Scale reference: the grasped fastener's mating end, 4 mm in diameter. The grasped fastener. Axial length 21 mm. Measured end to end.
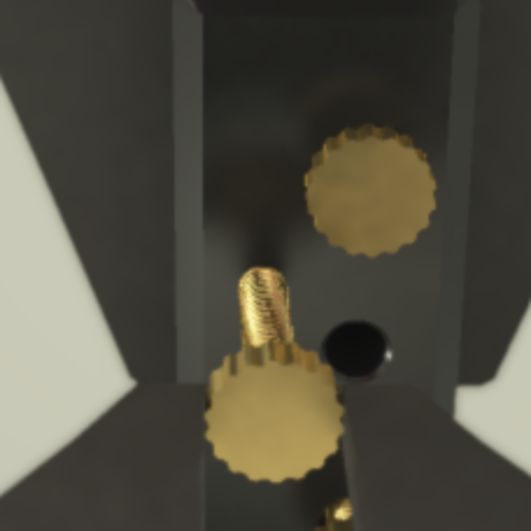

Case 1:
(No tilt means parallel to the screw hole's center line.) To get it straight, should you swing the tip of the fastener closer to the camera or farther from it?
farther

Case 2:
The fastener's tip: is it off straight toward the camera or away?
Toward, by 2°.

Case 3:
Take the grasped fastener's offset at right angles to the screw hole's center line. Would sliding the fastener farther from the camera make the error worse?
No

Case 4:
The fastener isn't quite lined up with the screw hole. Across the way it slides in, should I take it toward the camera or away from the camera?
away

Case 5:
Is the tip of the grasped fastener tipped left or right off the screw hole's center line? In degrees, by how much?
left, 1°
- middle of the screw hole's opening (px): [356, 352]
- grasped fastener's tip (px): [262, 287]
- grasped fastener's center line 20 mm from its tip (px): [274, 417]
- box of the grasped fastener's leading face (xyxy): [238, 265, 286, 308]
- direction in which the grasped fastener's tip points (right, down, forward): [-0.02, -0.36, 0.93]
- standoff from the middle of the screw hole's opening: 0.0002 m
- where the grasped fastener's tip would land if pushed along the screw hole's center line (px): [262, 286]
